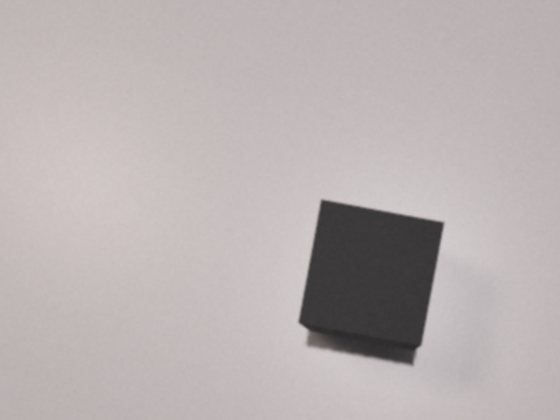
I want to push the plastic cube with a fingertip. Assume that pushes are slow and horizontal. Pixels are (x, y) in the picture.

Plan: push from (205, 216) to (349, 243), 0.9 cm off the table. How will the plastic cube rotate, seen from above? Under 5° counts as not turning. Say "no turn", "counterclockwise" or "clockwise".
clockwise
